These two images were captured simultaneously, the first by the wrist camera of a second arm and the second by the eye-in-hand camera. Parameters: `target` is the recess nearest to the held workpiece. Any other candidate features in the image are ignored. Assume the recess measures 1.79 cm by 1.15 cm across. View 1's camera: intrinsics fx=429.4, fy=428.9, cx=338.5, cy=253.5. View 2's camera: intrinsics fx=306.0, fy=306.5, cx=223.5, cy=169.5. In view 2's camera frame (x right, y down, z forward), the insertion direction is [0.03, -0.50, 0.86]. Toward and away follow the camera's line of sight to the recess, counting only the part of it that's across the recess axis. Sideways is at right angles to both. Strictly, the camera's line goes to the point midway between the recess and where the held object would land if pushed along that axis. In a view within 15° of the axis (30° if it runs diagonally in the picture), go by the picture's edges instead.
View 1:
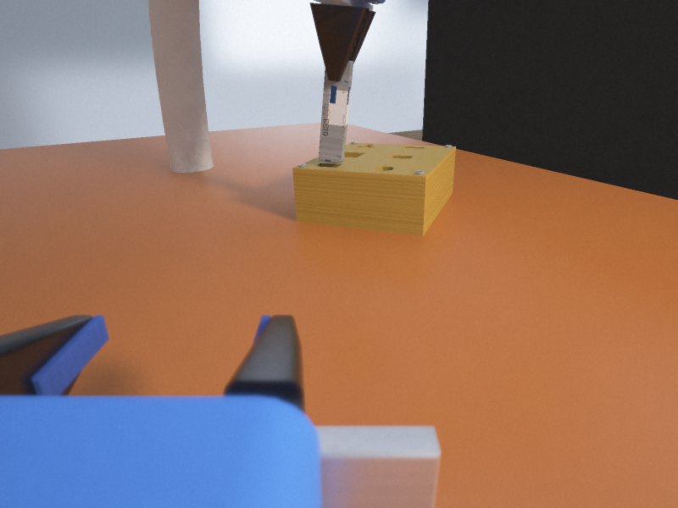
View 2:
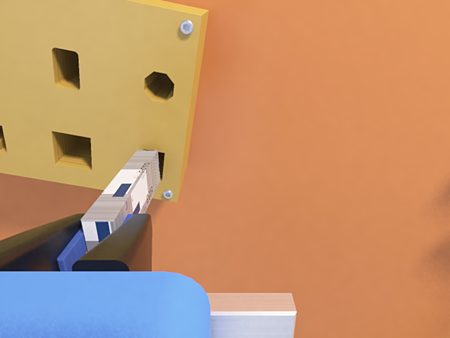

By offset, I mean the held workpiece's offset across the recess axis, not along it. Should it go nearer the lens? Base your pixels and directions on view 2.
No
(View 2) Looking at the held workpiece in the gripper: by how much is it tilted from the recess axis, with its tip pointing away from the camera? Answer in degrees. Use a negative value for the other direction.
8
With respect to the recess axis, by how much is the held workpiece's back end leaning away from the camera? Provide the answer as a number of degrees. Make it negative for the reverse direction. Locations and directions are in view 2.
-8
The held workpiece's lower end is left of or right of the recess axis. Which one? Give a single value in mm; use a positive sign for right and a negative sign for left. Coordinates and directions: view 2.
-1.9
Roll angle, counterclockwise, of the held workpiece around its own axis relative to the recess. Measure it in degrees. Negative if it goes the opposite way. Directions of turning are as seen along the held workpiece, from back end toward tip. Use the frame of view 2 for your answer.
11
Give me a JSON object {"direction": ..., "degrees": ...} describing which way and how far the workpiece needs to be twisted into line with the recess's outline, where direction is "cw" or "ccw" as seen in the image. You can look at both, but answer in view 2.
{"direction": "cw", "degrees": 11}
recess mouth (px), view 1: (328, 165)
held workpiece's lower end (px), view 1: (331, 160)
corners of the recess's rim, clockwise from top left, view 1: (314, 166), (321, 163), (342, 164), (336, 167)
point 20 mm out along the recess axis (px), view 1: (327, 138)
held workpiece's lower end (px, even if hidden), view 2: (149, 165)
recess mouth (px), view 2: (153, 165)
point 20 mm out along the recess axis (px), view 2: (143, 185)
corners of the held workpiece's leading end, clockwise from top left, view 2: (138, 150), (157, 150), (159, 179), (141, 179)
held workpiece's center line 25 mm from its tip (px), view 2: (136, 185)
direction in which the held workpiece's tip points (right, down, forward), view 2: [0.00, -0.38, 0.92]
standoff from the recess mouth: 3.4 mm
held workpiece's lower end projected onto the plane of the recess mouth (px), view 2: (150, 162)
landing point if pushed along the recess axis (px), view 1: (331, 165)
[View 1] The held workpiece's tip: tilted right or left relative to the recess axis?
left
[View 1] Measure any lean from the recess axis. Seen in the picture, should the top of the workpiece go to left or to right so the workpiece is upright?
left
